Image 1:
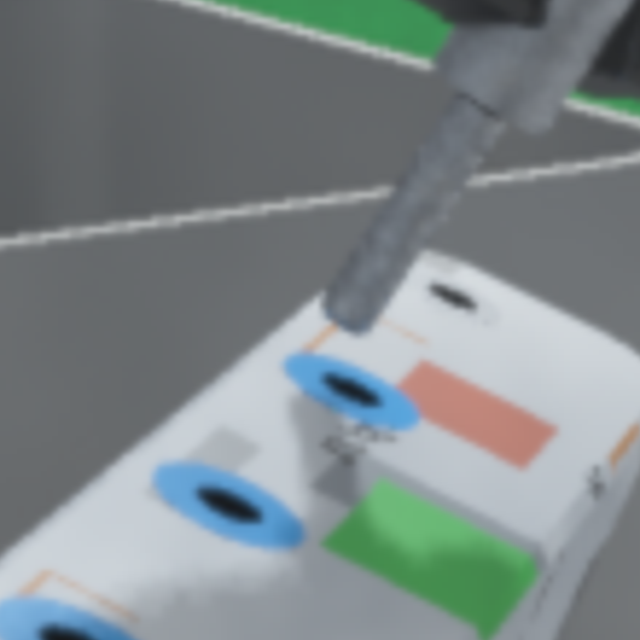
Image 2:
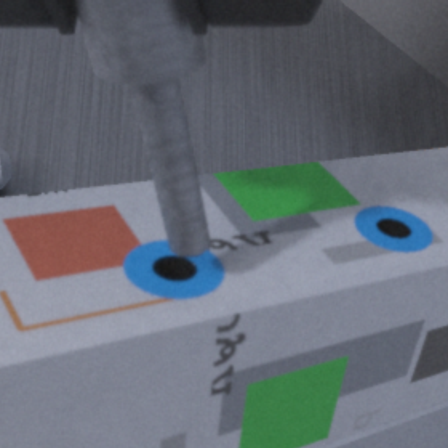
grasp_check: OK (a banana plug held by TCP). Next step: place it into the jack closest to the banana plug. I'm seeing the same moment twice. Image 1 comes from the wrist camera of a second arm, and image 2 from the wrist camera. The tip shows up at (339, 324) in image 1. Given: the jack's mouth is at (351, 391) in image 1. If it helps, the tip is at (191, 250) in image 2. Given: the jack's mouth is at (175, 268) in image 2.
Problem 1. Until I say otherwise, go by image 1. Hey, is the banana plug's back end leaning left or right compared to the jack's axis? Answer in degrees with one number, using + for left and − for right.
-9
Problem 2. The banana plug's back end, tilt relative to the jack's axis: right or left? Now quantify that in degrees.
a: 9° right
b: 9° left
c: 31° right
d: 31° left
a
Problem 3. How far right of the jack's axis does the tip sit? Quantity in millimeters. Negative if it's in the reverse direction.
-2.5
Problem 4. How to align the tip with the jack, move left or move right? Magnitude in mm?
2.5 mm right
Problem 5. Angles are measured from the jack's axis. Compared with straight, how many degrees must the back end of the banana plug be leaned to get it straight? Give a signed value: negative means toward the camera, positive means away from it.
-10°
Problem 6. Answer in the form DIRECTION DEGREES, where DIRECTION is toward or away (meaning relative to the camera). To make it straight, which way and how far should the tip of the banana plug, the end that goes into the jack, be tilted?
away 10
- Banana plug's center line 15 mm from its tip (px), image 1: (461, 137)
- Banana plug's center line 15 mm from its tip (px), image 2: (158, 98)
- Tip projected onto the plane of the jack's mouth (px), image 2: (189, 282)
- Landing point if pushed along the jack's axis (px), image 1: (317, 375)
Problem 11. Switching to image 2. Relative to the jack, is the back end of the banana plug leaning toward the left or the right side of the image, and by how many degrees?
Toward the left side, 13 degrees
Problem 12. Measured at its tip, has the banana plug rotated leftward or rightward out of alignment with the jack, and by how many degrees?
Rightward, 13°
